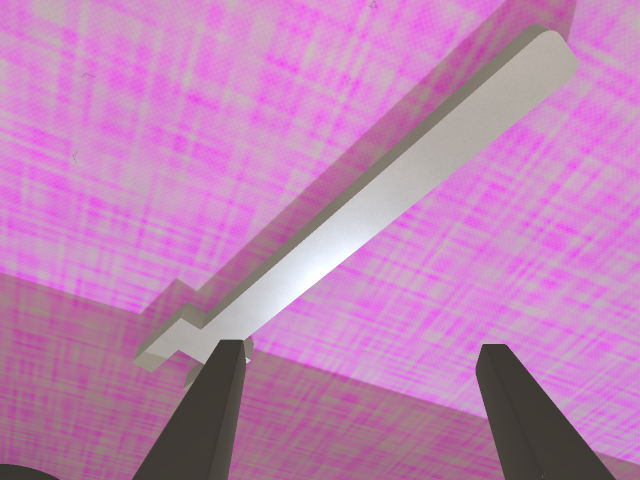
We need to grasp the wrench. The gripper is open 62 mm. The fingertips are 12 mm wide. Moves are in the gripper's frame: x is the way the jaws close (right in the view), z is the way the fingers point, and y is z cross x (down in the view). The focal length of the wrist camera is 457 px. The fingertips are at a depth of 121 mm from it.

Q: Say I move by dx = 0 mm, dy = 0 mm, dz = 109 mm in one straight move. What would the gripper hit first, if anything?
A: The wrench
